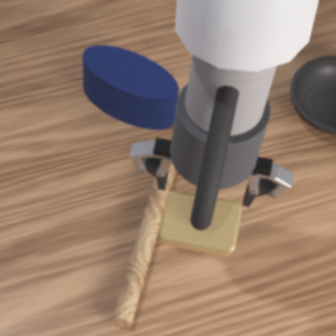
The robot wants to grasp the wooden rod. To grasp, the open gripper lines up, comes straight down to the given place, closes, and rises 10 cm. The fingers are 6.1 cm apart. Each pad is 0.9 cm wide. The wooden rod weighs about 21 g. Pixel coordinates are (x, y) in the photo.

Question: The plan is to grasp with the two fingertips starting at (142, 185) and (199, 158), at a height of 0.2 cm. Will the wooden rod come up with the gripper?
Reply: No
